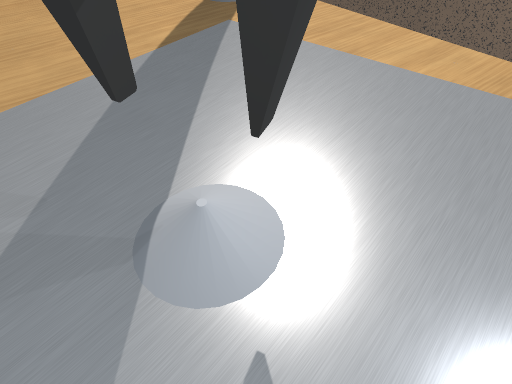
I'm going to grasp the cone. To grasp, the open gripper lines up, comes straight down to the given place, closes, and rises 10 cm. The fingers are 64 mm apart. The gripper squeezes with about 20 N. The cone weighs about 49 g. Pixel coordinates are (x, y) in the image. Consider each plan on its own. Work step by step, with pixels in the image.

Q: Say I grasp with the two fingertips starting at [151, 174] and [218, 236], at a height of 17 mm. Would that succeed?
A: Way in: a finger hits the cone at [222, 231].
Answer: No

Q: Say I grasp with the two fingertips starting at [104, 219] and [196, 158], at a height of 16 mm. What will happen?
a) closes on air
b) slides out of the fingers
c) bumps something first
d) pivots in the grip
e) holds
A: Way in: clear.
Between the pads: nothing. They close 10 mm short of it.
Answer: a
